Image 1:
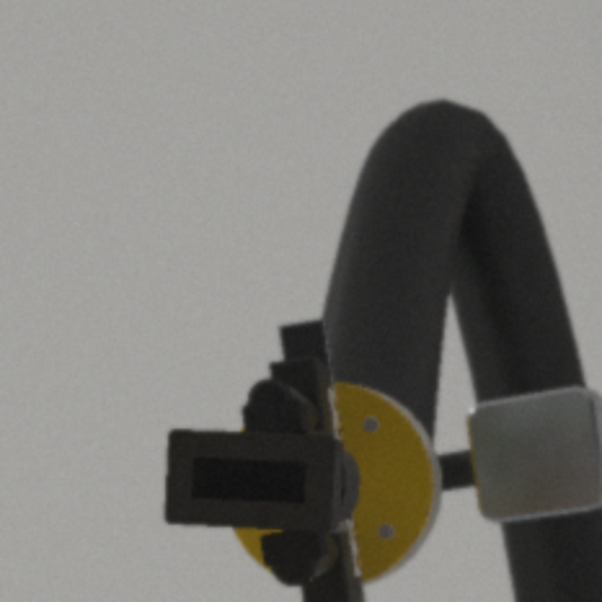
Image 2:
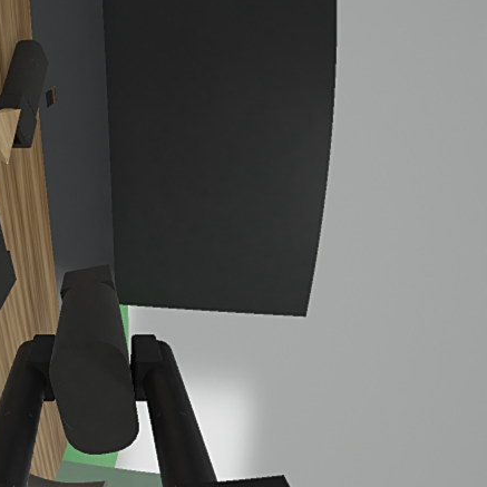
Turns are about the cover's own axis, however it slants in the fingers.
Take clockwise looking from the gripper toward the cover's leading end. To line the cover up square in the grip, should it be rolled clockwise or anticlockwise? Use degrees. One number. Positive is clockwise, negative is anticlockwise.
11.2
